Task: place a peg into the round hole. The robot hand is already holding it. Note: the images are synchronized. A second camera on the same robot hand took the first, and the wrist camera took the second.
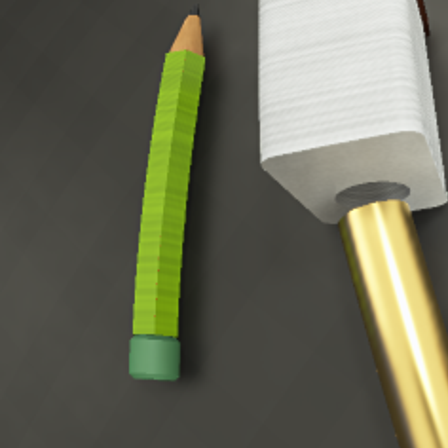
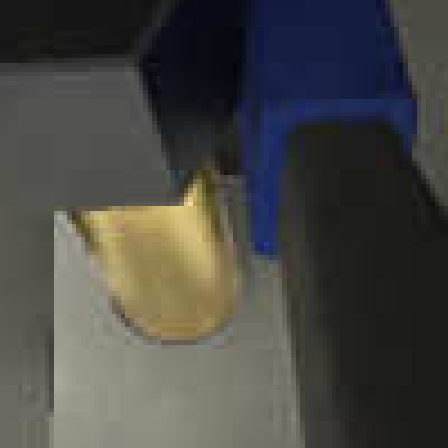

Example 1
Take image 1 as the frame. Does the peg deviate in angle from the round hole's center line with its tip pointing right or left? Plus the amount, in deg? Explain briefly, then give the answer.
Tip at (373, 216)
30 mm back along its center line: (422, 387)
If it were straight, that would be at (395, 392)
The difference has a component of 27.6 px right
At about 6.18 px/mm, that's 27.6 / 6.18 = 4.5 mm
Its rear end leans asin(4.5 / 30) = 9° that way, so its tip points left
So: left, 9°
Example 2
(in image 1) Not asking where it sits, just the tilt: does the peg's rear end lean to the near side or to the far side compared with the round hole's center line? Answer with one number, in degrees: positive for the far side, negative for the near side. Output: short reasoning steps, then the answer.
If it were straight, the peg would be seen about 72° from end-on
It's seen about 71° from end-on
Its rear end leans 72 - 71 = 1° to the near side, so its tip points to the far side
So: -1
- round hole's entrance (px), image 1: (372, 195)
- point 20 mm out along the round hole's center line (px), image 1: (385, 308)
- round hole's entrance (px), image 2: (174, 283)
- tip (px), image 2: (177, 282)
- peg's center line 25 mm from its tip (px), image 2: (147, 206)
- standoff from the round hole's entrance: 4.1 mm
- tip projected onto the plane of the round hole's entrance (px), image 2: (175, 292)
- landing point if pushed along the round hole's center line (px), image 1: (371, 193)
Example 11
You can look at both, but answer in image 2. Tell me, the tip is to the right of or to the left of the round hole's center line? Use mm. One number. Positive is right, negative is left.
0.2
